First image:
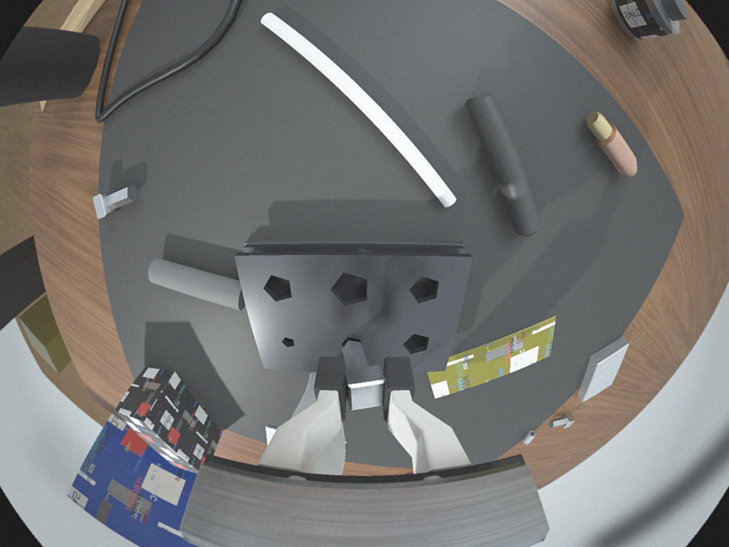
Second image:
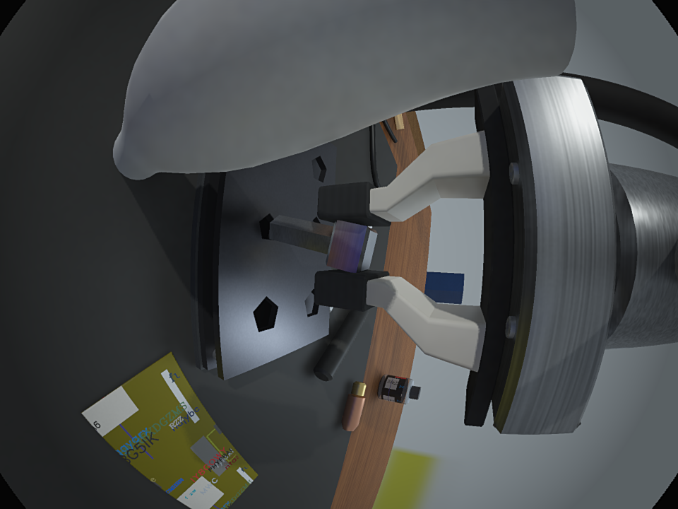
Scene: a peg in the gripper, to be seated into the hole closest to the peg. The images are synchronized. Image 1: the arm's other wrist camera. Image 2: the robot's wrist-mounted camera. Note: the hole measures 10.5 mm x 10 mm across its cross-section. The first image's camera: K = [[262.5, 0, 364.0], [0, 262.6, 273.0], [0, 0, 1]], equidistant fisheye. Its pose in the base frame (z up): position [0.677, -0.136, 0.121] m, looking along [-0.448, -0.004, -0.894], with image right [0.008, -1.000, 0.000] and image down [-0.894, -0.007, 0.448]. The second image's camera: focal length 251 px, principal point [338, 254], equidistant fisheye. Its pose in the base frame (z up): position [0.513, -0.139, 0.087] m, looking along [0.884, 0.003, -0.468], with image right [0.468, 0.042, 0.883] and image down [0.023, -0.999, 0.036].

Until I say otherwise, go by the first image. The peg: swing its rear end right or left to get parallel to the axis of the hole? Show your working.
Leading end at [352, 348]
30 mm back along its center line: [363, 386]
If it were straight, that would be at [349, 394]
The difference has a component of 13.6 px right
At about 2.37 px/mm, that's 13.6 / 2.37 = 5.7 mm
Its rear end leans asin(5.7 / 30) = 11° that way, so its leading end points left
So: Left
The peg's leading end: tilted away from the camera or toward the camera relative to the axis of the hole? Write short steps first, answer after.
Leading end at [352, 348]
30 mm back along its center line: [363, 386]
If it were straight, that would be at [349, 394]
The difference has a component of 7.3 px toward the camera
At about 1.41 px/mm, that's 7.3 / 1.41 = 5.2 mm
Its rear end leans asin(5.2 / 30) = 10° that way, so its leading end points away from the camera
So: Away
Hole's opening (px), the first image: [351, 344]
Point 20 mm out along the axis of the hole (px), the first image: [350, 372]
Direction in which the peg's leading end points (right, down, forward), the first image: [-0.20, -0.29, 0.93]
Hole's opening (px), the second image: [268, 227]
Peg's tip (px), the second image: [276, 228]
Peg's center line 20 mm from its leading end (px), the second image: [323, 239]
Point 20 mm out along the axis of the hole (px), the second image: [311, 226]
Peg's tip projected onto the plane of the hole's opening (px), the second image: [269, 228]
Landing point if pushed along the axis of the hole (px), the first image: [352, 343]
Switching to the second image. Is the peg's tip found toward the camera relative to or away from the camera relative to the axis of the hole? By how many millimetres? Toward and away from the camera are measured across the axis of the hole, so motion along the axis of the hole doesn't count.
Away, 0.6 mm
